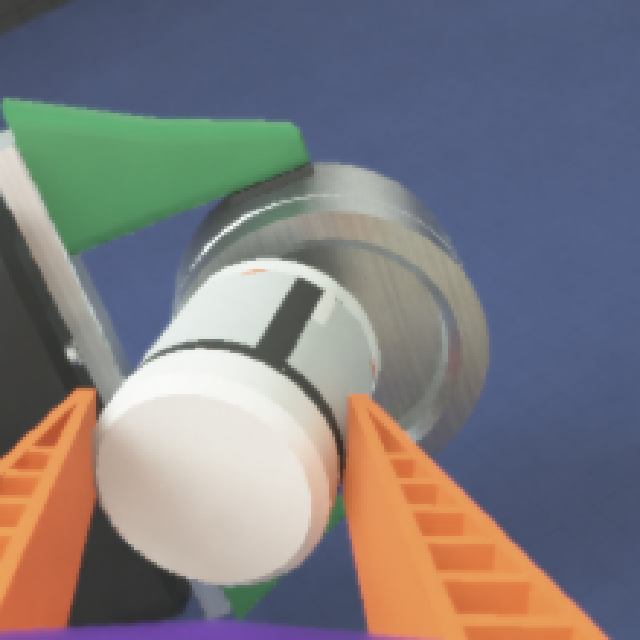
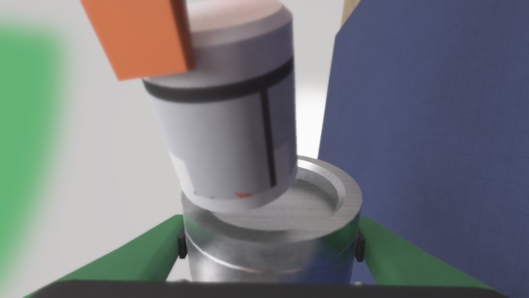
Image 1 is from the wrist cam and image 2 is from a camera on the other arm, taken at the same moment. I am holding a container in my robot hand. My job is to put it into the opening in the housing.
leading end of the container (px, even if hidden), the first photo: (280, 349)
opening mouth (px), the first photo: (327, 363)
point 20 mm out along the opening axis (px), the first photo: (337, 420)
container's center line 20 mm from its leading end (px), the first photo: (249, 405)
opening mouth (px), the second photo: (271, 185)
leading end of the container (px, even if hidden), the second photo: (240, 172)
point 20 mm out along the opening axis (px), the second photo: (271, 126)
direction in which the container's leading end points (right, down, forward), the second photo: [0.10, 0.80, 0.59]
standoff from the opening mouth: 7.3 mm
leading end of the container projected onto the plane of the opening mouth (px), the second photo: (241, 194)
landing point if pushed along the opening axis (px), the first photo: (278, 330)
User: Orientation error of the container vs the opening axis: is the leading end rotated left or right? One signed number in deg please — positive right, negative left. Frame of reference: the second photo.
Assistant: 6
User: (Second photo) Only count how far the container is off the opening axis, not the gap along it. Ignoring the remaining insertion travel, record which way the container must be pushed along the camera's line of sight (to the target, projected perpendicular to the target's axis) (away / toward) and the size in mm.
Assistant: Away, 5.5 mm
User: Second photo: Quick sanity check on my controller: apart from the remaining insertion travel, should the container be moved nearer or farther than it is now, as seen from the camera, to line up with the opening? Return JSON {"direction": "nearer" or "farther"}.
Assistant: {"direction": "farther"}
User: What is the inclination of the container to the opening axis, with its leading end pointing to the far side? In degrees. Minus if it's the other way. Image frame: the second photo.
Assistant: 15
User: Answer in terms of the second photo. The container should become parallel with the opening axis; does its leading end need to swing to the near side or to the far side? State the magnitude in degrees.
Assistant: near side, 15°
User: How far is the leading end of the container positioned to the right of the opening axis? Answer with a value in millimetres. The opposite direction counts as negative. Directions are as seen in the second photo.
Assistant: -9.5
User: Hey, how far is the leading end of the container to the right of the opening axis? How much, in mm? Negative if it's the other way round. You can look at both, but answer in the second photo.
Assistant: -9.5
